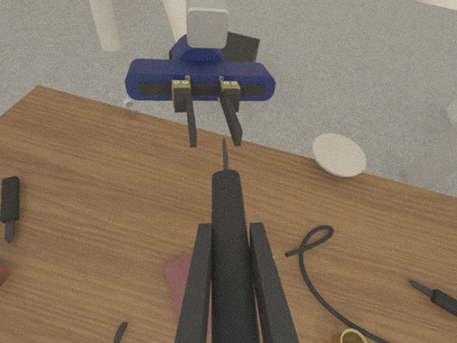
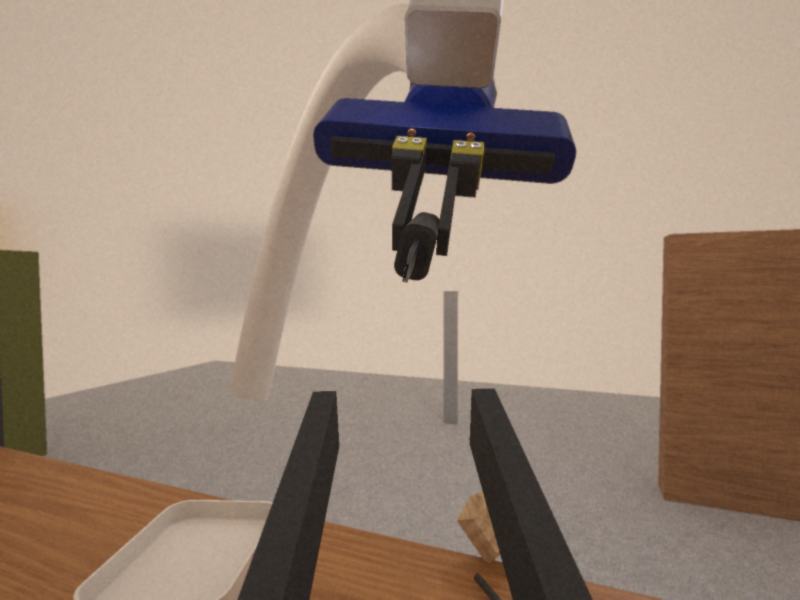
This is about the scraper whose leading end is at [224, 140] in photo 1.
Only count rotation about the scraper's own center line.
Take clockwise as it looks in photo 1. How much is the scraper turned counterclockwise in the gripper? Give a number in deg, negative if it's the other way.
8
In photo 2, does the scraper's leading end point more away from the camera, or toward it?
toward
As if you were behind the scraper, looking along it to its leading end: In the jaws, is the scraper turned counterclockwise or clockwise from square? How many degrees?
8° counterclockwise
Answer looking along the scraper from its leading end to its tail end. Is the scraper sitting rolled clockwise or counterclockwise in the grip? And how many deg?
8° clockwise
